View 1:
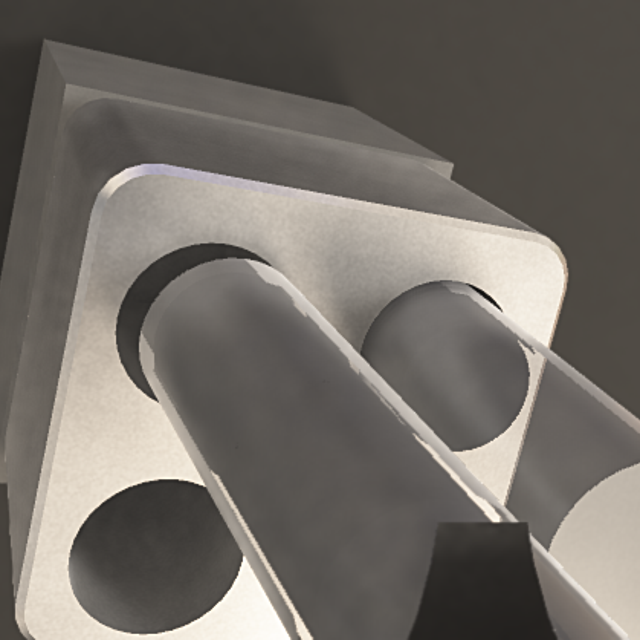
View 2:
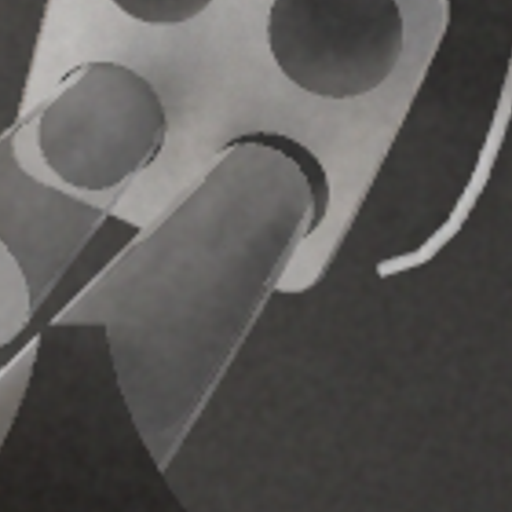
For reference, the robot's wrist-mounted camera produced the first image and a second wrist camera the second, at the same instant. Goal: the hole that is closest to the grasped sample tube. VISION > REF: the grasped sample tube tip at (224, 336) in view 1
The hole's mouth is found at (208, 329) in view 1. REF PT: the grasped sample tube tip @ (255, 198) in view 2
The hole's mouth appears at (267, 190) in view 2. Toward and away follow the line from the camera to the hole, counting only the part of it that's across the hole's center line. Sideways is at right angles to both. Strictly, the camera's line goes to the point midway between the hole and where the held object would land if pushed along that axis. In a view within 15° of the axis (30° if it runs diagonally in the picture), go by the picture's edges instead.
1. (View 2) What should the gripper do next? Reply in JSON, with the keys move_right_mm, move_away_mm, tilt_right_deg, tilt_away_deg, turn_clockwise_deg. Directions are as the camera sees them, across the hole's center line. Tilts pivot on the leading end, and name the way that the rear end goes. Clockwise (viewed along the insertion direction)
{"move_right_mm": 1.7, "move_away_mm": -0.6, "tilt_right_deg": 6, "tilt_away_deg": 3, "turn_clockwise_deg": 0}
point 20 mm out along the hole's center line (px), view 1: (230, 370)
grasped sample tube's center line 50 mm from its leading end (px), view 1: (328, 478)
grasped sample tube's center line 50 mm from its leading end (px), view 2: (182, 296)
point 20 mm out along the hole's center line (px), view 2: (250, 230)
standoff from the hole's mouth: 4.9 mm
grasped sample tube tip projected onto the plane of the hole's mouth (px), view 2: (259, 189)
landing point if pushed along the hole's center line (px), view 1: (218, 327)
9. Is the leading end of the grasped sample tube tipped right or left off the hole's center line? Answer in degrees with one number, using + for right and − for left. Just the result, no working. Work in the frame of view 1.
-3.1
